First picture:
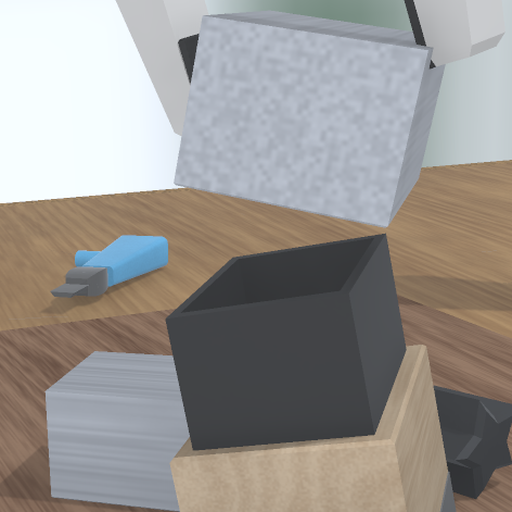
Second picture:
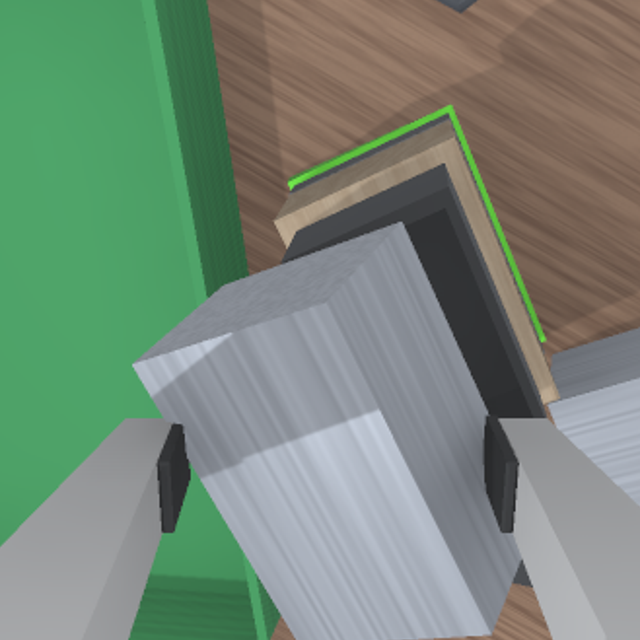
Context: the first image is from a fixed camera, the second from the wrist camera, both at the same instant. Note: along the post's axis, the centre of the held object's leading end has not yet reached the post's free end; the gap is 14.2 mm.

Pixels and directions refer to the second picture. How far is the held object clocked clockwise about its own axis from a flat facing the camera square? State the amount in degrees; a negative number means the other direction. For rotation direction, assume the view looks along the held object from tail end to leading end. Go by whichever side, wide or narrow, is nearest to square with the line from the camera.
35

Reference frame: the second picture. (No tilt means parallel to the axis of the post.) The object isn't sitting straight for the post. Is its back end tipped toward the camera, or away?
Away

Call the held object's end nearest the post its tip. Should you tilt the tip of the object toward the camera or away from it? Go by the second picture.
away

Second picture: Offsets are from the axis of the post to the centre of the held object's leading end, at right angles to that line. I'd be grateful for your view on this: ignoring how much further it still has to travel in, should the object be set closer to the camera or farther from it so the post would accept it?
closer

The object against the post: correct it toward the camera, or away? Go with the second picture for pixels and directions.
toward the camera

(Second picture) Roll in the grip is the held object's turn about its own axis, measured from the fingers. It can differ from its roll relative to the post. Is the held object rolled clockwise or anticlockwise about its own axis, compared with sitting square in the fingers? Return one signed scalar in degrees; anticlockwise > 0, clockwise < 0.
29

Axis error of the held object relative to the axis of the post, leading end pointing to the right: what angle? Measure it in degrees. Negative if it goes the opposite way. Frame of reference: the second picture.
19

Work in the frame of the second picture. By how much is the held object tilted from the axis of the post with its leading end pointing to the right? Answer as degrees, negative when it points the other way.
19

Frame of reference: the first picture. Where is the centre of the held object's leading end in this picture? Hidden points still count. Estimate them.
(306, 182)

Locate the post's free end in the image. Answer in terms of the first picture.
(283, 273)

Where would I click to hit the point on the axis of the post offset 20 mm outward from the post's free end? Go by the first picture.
(260, 154)

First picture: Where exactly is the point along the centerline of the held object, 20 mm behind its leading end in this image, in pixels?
(331, 56)

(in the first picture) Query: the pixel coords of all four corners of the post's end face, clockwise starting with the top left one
(165, 318), (232, 257), (386, 233), (348, 293)

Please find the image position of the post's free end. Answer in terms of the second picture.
(421, 354)

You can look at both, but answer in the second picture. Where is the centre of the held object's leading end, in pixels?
(380, 401)

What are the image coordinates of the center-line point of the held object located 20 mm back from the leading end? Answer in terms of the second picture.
(325, 479)

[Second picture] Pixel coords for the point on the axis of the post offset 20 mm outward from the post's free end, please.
(422, 404)

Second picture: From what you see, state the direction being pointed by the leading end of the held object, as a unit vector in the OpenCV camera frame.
[0.41, -0.53, 0.74]

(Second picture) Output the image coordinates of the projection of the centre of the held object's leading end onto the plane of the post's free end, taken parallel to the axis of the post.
(383, 366)

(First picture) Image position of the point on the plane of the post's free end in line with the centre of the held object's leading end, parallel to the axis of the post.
(321, 268)

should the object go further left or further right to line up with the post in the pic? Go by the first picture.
further left

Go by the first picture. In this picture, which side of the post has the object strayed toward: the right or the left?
It has strayed toward the right.
